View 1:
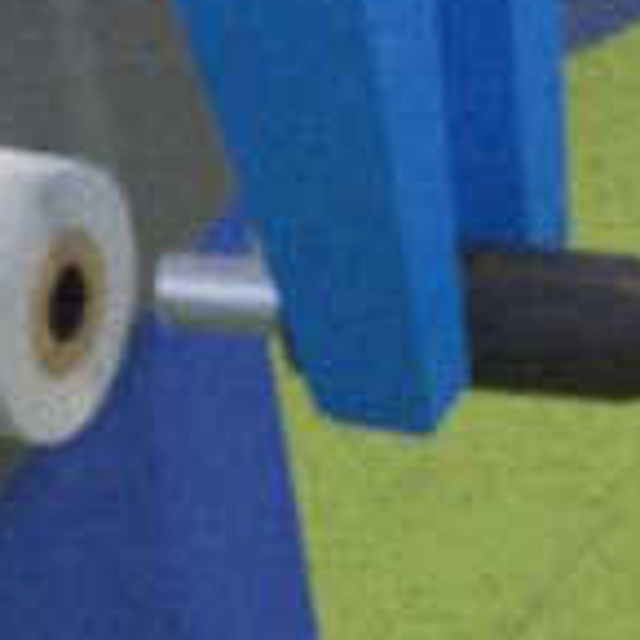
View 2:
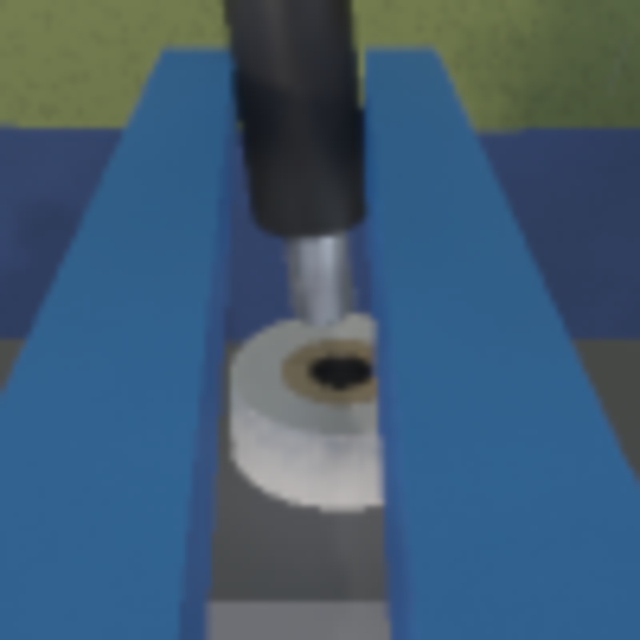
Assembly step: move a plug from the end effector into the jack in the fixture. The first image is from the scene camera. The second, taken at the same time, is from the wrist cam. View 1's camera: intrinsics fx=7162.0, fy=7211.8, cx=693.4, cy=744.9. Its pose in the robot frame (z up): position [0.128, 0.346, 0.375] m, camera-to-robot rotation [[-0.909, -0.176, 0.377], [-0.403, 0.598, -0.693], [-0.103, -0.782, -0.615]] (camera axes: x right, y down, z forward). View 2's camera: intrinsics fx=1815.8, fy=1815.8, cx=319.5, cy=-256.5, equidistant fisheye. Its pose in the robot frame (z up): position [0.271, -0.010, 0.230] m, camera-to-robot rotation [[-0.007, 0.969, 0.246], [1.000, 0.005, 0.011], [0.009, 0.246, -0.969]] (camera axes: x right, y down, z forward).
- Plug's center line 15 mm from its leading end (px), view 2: [307, 167]

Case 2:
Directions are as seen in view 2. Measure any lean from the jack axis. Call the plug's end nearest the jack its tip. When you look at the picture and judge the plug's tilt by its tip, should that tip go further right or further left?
The tip should go further left.

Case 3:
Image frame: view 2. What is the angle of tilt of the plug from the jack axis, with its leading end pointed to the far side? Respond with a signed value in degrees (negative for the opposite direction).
1

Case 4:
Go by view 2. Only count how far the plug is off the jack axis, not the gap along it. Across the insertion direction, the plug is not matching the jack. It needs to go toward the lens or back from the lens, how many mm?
Back from the lens, 1.6 mm.

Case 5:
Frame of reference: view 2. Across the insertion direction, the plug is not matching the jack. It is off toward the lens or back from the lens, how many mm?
Toward the lens, 1.6 mm.
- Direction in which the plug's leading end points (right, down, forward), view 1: [-0.95, -0.10, 0.31]
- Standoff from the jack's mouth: 7.1 mm
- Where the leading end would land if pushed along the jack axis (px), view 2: [324, 381]
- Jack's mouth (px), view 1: [66, 303]
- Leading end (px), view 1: [161, 288]
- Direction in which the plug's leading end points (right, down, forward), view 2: [0.10, 0.96, 0.26]
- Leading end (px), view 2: [324, 315]
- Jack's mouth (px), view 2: [340, 371]
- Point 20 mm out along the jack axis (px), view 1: [318, 348]
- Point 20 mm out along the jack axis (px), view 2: [343, 178]
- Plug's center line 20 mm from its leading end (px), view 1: [427, 311]
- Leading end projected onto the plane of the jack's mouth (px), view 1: [73, 273]
